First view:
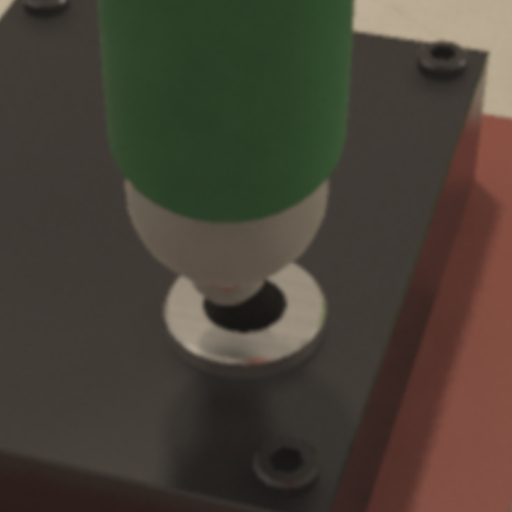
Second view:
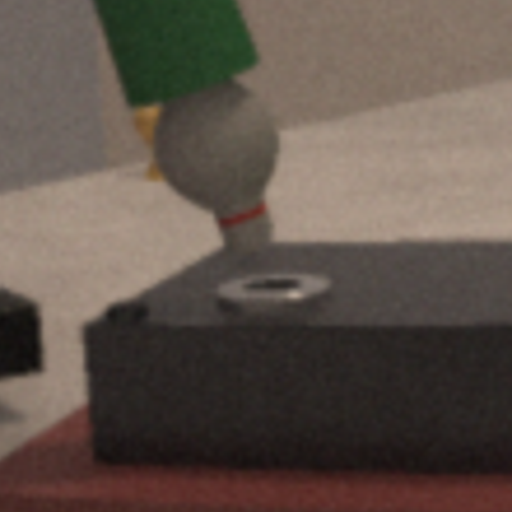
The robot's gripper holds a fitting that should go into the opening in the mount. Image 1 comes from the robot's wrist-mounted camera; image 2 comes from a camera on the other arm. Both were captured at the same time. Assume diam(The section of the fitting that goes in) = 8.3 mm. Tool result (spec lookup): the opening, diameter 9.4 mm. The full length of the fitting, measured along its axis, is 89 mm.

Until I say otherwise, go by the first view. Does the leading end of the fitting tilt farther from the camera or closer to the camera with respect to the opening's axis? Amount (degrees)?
farther, 15.8 deg
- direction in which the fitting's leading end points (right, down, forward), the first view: [0.00, 0.46, 0.89]
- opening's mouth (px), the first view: (244, 303)
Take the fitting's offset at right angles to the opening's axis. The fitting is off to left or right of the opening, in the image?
Left
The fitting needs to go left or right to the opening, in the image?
Right
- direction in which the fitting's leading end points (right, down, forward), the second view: [0.33, 0.94, 0.10]
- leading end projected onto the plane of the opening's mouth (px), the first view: (228, 320)
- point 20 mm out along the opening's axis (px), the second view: (264, 157)
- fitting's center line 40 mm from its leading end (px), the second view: (165, 5)
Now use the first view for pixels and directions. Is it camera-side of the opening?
Yes.
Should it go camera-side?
No.
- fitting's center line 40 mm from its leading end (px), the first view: (226, 25)
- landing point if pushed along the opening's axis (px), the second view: (256, 284)
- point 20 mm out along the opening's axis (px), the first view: (240, 159)
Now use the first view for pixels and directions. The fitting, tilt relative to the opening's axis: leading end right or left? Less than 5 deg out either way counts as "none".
none
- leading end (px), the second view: (253, 247)
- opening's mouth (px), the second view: (272, 285)
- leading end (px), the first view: (227, 280)
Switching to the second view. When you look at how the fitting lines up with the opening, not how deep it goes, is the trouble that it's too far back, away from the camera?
Yes
